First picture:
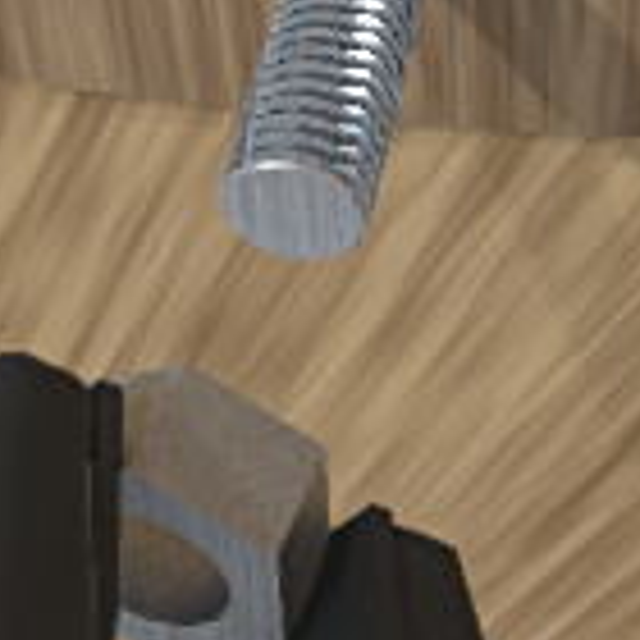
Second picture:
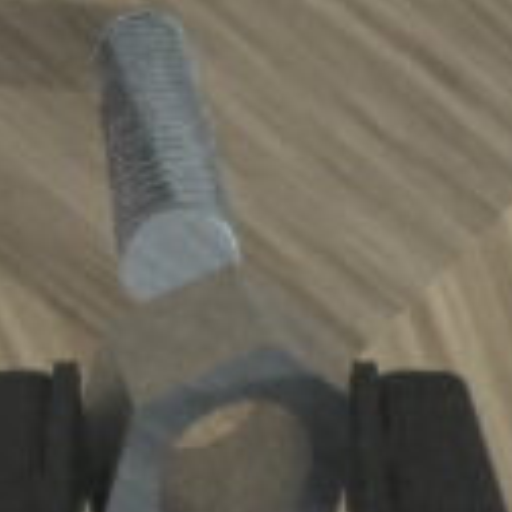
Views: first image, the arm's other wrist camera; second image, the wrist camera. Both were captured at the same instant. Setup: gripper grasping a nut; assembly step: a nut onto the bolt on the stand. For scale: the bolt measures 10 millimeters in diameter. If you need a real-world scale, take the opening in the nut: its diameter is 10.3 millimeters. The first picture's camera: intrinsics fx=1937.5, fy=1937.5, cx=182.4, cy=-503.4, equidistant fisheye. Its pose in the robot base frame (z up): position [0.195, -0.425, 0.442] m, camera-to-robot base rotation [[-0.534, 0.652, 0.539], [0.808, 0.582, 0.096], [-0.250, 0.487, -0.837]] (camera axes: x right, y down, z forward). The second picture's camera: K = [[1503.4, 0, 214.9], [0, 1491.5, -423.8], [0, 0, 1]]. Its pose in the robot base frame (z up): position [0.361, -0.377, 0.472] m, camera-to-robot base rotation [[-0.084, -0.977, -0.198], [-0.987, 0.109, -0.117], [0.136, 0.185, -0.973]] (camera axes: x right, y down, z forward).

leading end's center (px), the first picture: [200, 463]
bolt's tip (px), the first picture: [292, 214]
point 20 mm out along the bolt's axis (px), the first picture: [216, 475]
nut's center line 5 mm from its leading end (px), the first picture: [167, 525]
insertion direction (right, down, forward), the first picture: [0.25, -0.49, 0.84]
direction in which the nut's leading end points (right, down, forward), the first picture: [0.37, -0.37, 0.85]
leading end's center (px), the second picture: [197, 381]
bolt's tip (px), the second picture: [179, 264]
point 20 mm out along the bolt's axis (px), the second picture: [213, 451]
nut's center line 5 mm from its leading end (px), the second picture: [219, 434]
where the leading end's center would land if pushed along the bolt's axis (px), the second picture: [169, 226]
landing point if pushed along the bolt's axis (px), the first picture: [267, 241]

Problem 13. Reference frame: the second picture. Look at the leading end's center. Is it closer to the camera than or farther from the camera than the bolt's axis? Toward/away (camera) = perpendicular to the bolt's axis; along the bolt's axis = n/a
closer

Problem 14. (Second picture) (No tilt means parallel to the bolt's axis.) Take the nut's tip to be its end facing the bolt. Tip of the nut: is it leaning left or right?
Left.

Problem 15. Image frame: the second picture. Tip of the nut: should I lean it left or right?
Right.

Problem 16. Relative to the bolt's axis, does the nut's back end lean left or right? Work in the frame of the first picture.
left

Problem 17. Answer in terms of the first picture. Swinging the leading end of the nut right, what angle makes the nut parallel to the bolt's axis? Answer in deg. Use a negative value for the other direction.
-8

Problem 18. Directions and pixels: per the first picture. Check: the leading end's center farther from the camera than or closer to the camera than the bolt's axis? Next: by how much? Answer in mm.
farther, 3.4 mm

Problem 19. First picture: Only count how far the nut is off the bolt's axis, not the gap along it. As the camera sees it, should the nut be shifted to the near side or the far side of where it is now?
the near side
